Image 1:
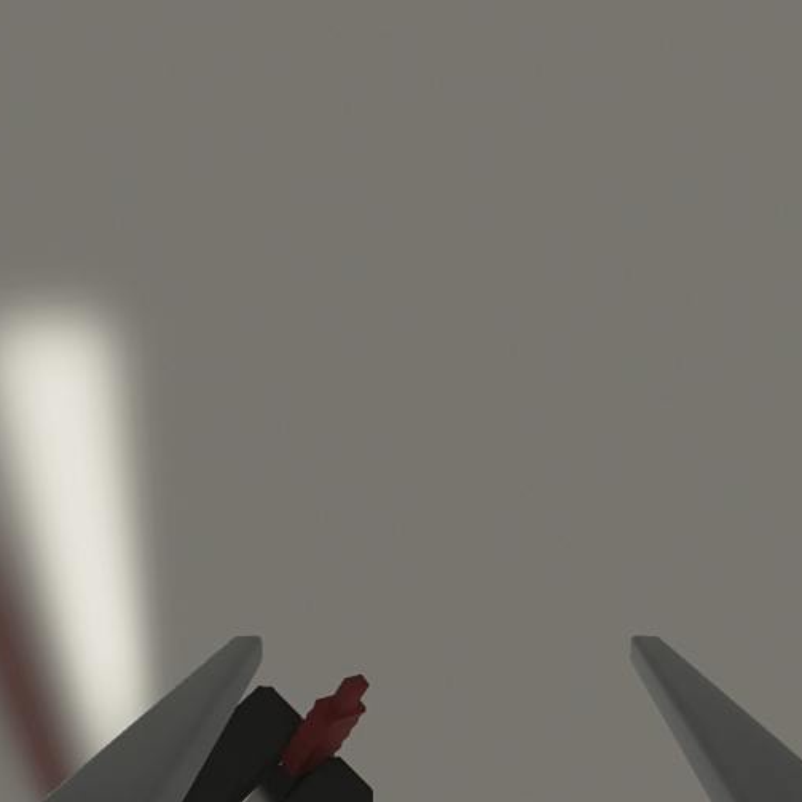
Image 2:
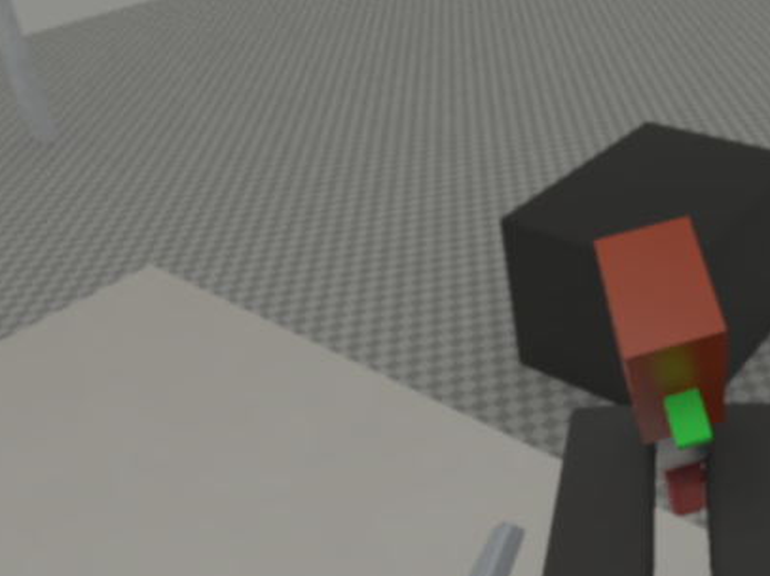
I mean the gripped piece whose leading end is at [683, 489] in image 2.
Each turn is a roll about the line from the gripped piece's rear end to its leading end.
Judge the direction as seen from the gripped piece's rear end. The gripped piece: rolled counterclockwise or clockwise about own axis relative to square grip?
Counterclockwise
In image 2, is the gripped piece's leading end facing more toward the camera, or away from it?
Away
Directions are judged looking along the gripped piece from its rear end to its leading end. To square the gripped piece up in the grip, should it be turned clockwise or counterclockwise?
Clockwise
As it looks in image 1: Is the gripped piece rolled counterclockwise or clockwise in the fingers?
Clockwise
